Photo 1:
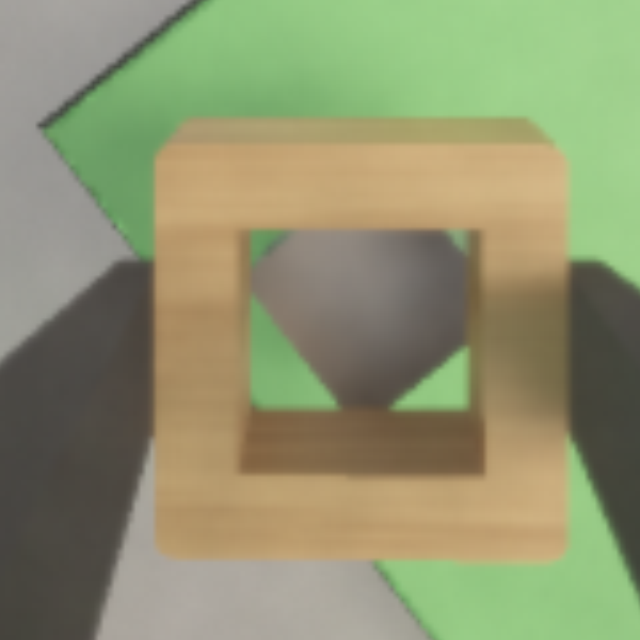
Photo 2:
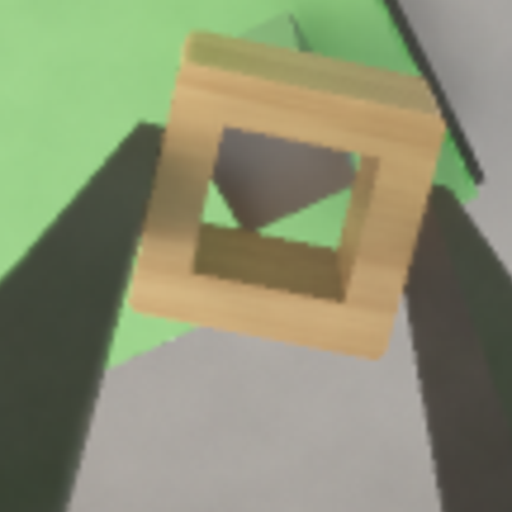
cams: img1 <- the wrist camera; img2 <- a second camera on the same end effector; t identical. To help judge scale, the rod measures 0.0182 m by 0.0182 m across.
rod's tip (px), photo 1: (373, 294)
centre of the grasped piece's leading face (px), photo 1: (359, 299)
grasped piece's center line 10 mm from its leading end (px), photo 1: (359, 328)
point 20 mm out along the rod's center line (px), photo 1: (362, 334)
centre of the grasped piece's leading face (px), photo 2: (282, 168)
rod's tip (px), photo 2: (273, 158)
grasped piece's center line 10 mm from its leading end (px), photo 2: (283, 194)
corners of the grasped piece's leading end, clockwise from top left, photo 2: (187, 26), (431, 78), (373, 302), (138, 255)
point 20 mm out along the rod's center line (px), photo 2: (281, 227)
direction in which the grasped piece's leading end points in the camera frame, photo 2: [-0.02, -0.22, 0.97]
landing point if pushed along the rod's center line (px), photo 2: (281, 160)
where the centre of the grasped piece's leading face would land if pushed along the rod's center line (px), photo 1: (360, 294)

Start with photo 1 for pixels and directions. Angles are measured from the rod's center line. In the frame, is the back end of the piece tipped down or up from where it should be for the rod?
down

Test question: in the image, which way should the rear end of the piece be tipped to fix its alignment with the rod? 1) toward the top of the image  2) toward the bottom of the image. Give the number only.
1

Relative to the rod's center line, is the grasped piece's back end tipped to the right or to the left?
right

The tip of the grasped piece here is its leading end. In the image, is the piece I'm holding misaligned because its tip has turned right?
No
